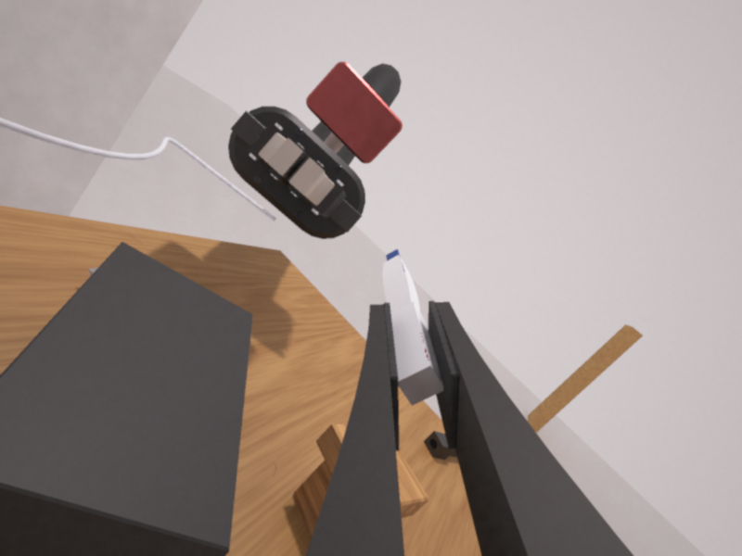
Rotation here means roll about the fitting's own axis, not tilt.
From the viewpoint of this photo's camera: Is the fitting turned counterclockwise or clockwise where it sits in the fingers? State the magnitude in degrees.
28° counterclockwise

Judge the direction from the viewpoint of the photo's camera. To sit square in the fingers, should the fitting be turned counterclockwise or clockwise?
clockwise
